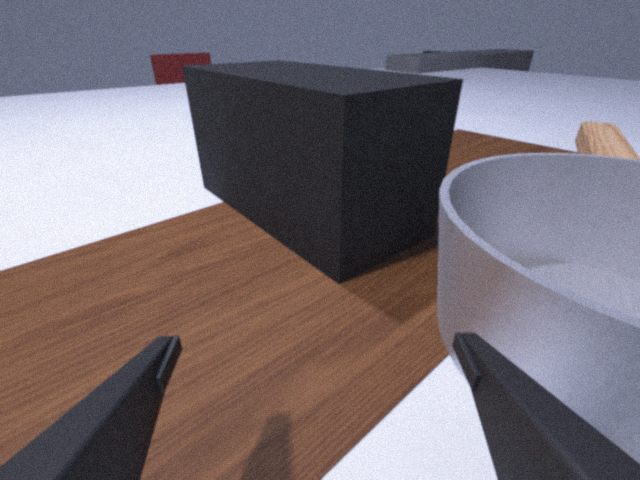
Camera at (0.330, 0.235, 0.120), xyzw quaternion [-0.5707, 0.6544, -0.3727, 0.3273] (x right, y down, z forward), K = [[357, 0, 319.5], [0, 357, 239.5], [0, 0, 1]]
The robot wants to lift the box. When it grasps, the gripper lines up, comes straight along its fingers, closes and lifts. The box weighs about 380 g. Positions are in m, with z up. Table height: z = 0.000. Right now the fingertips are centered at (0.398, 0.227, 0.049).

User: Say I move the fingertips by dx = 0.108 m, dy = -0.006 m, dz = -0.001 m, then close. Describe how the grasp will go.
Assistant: A finger hits the box on the way in.

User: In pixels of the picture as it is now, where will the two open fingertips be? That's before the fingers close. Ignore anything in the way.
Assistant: (233, 189) and (370, 188)

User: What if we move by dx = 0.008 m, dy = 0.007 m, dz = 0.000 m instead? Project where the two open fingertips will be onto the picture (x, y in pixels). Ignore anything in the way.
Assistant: (161, 321) and (416, 319)

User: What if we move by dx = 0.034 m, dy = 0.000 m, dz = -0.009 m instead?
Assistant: (205, 289) and (405, 287)

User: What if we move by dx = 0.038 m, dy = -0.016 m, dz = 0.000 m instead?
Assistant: (247, 259) and (448, 257)

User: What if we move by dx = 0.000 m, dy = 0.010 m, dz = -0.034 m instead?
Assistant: (170, 421) and (404, 418)

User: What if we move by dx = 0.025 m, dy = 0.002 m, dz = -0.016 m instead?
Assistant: (198, 321) and (407, 318)

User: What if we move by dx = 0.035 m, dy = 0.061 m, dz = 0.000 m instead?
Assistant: (11, 281) and (231, 278)

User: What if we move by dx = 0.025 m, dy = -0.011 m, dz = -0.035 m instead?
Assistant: (241, 357) and (433, 354)

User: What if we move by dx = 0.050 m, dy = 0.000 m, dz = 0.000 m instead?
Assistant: (206, 245) and (395, 243)
